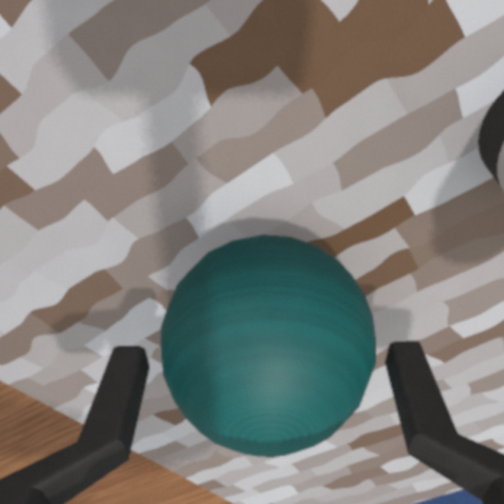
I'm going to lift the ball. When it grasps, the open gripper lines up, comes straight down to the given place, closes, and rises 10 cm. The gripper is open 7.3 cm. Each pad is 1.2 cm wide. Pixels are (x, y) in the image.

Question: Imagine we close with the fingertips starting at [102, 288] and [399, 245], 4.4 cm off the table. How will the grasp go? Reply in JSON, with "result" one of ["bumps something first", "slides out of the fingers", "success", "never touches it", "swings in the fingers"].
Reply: {"result": "never touches it"}
